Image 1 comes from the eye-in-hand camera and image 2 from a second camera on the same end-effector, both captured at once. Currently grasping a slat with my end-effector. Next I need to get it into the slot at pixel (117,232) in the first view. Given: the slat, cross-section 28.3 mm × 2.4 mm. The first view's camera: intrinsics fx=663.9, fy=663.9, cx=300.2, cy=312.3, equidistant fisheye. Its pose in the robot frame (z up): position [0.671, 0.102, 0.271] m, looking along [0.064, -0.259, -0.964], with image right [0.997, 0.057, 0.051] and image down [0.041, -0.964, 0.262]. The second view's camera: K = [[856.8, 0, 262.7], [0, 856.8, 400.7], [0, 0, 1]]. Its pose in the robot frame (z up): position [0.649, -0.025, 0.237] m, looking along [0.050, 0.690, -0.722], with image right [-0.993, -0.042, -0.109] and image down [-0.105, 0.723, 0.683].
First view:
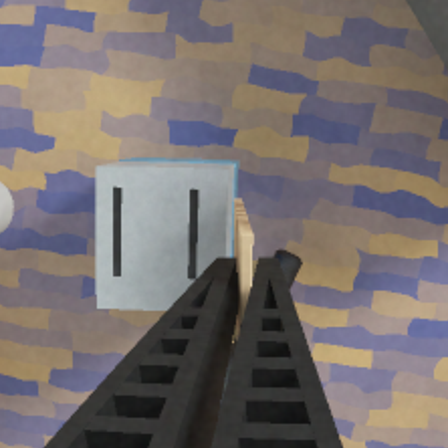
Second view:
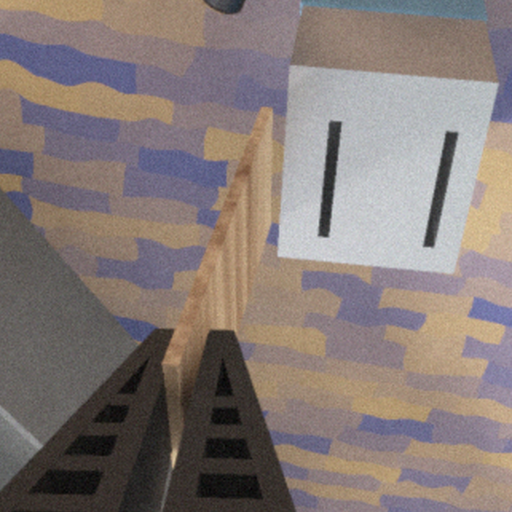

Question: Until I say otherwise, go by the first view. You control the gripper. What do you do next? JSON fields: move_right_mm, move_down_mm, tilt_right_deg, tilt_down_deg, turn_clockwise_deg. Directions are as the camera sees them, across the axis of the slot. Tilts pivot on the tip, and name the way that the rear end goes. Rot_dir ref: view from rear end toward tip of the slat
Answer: {"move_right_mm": -38.4, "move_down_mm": -4.4, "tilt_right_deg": -4, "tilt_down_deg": 1, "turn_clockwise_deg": 2}

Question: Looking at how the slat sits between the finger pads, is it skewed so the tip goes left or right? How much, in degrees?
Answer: Left, 8°
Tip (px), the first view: (237, 243)
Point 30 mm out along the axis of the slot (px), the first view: (93, 248)
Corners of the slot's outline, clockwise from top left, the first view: (113, 187), (121, 187), (121, 276), (113, 276)
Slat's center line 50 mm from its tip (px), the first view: (241, 274)
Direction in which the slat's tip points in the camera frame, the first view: [-0.11, -0.25, 0.96]
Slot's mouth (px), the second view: (439, 192)
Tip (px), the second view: (266, 168)
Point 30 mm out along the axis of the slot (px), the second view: (446, 270)
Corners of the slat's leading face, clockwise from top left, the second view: (261, 106), (272, 107), (270, 223), (260, 222)
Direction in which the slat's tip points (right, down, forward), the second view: [0.17, -0.69, 0.71]
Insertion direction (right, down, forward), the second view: [0.11, -0.68, 0.72]
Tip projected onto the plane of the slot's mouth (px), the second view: (266, 167)
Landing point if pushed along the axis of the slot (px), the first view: (237, 243)
